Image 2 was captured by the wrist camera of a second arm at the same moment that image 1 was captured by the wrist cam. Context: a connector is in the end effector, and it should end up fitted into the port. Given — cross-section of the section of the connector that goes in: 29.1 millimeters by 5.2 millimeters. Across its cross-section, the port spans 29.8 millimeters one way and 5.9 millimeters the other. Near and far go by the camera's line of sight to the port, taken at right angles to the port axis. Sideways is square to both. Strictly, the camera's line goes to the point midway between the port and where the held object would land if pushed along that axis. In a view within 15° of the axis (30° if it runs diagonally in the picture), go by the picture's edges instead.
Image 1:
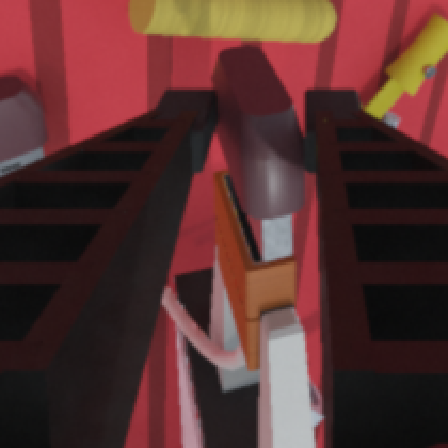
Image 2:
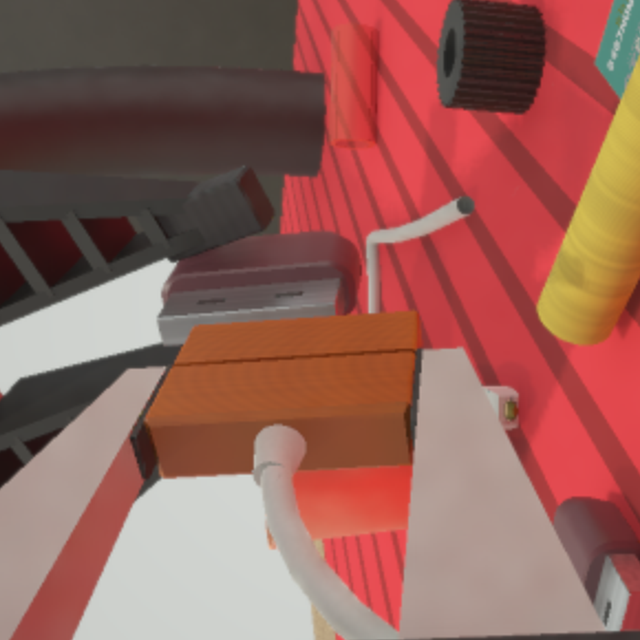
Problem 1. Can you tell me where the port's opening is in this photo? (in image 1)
(250,212)
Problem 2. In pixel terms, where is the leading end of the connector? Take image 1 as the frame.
(258,205)
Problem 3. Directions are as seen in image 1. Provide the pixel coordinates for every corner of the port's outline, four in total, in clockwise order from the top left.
(223,175), (248,170), (283,256), (254,263)
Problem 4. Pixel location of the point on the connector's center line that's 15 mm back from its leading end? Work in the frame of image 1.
(255,136)
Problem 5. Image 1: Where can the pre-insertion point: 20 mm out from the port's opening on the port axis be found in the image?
(249,127)
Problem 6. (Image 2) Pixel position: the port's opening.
(309,346)
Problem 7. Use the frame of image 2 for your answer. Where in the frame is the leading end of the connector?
(248,325)
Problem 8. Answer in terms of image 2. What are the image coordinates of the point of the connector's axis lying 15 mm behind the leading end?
(264,284)
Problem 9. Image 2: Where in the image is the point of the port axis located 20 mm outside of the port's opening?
(327,284)
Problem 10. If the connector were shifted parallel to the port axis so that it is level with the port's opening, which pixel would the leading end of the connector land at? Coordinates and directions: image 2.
(234,358)
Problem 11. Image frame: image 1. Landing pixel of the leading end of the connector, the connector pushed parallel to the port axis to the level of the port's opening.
(258,250)
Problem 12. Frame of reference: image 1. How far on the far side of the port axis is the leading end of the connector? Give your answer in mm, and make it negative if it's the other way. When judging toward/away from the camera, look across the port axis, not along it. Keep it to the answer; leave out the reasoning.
-12
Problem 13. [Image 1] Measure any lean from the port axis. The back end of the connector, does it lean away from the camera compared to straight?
No
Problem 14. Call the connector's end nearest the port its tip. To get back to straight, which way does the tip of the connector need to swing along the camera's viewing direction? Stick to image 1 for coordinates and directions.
Toward the camera
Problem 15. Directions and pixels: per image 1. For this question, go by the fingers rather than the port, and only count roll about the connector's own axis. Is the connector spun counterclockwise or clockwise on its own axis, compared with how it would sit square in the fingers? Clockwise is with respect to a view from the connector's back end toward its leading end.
counterclockwise
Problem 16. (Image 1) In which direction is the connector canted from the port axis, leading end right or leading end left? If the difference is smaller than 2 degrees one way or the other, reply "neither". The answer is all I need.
neither
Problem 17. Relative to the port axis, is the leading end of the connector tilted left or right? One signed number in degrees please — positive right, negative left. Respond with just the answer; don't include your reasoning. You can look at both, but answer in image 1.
+1
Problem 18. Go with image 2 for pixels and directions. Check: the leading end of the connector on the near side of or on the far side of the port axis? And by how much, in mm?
6 mm to the far side
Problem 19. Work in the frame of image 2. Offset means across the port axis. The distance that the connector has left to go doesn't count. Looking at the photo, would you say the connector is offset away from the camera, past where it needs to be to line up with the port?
Yes
